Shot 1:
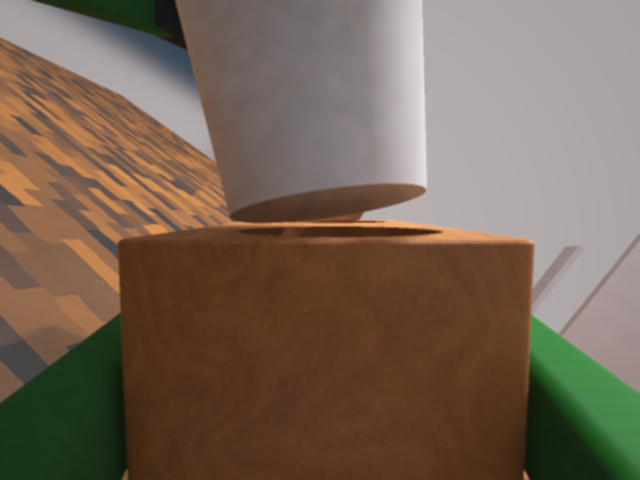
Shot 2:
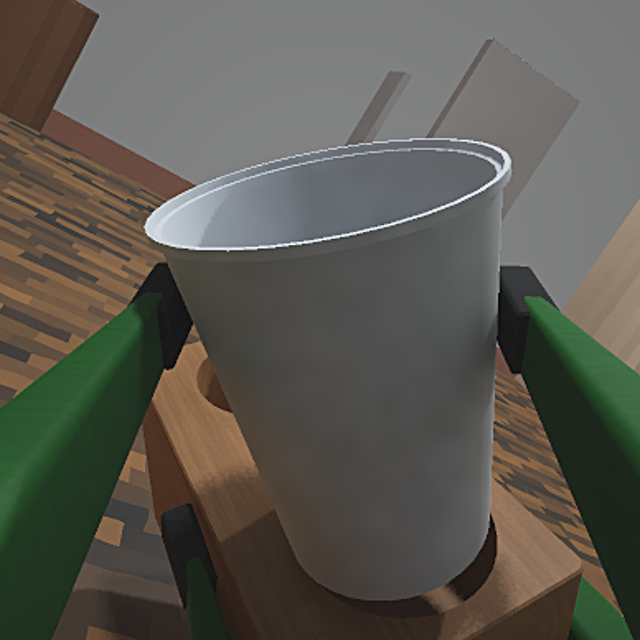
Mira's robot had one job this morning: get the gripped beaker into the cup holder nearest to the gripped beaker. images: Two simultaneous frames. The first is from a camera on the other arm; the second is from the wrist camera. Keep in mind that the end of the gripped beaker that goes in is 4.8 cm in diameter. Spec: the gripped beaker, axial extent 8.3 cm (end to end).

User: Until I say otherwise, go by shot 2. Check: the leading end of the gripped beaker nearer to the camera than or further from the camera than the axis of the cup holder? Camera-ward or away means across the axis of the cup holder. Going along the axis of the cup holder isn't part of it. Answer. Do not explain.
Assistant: nearer
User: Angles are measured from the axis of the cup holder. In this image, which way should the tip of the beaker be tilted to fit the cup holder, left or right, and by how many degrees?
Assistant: Left, 11 degrees
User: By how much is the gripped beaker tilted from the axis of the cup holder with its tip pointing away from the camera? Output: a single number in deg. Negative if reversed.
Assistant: -2
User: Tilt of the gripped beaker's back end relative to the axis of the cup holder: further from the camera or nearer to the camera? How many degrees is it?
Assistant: further, 2°
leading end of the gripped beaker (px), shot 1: [327, 207]
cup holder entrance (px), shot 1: [339, 230]
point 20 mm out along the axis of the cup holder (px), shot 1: [339, 150]
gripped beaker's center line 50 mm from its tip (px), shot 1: [301, 15]
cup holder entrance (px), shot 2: [393, 522]
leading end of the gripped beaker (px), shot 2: [387, 512]
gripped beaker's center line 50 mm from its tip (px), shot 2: [352, 329]
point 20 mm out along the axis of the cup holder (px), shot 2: [397, 459]
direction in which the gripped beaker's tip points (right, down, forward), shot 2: [0.18, 0.93, 0.32]
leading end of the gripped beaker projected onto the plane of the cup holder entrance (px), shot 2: [386, 530]
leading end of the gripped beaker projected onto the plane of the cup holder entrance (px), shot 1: [327, 230]
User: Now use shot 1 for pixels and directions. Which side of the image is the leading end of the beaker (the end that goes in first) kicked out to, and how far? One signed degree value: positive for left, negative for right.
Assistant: -8°
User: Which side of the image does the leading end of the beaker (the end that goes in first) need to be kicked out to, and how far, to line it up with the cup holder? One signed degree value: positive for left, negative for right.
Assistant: 8°
